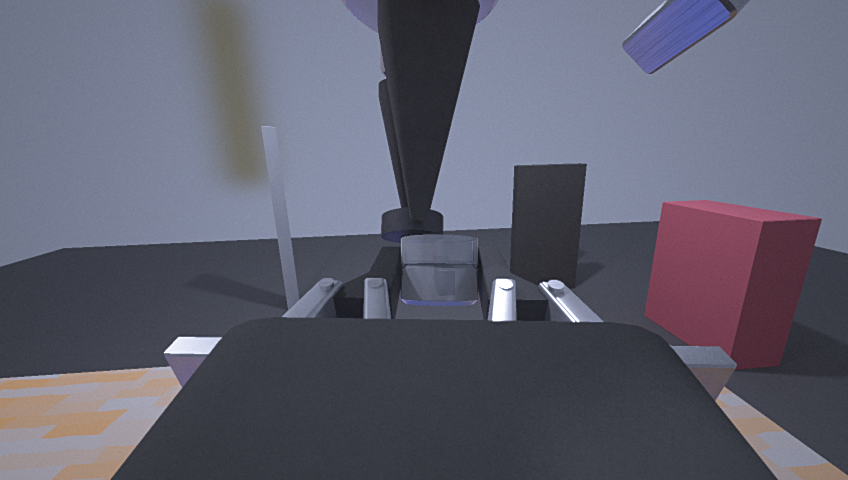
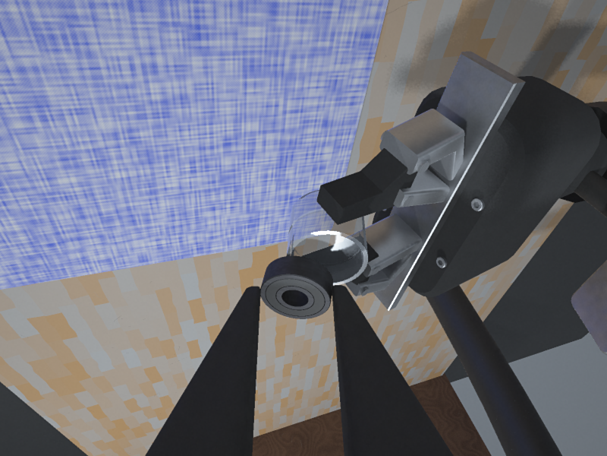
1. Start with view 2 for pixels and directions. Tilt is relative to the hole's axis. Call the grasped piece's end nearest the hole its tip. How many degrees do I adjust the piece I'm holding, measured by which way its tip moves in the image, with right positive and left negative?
-6.3°

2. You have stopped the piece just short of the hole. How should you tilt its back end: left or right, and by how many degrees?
Right, 6.3°

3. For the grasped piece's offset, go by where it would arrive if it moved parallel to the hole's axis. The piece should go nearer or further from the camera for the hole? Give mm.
Nearer, 9.4 mm.

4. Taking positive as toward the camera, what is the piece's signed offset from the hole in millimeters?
-9.4 mm

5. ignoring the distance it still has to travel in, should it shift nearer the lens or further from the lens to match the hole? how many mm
nearer the lens, 9.4 mm

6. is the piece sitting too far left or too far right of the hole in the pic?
too far left

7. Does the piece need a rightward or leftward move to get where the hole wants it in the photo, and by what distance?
Rightward, 10.0 mm
